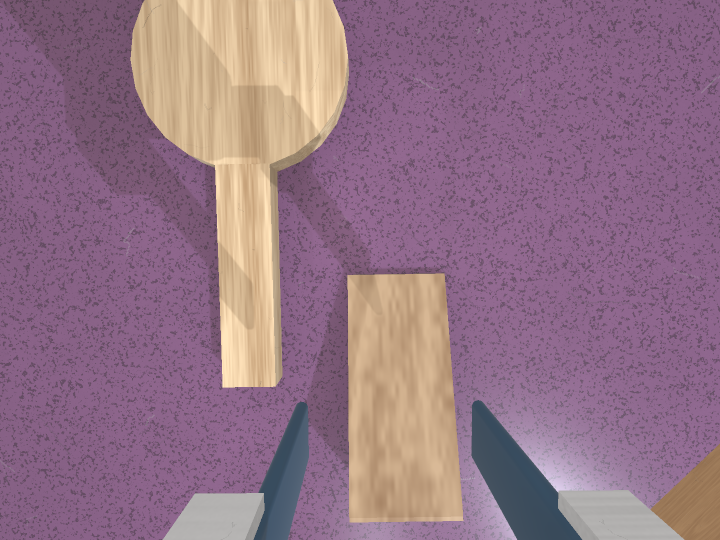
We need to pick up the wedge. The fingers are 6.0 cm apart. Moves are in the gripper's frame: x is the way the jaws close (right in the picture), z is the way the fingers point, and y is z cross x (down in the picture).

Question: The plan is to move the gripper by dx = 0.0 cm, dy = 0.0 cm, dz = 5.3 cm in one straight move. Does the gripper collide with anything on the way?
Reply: Yes

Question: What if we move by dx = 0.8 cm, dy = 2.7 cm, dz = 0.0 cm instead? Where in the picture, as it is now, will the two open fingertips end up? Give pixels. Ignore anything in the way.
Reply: [331, 500] and [492, 499]

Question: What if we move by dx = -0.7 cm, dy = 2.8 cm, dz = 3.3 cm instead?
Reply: [306, 450] and [432, 449]

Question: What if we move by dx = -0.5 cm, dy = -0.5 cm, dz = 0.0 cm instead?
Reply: [294, 416] and [456, 415]
